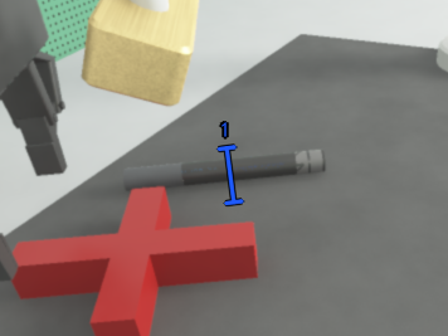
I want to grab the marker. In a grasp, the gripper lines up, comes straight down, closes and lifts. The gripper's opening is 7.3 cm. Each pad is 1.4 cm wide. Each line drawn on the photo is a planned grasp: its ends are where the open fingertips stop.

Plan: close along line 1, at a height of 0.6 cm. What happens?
It's held firmly, and lifts cleanly.
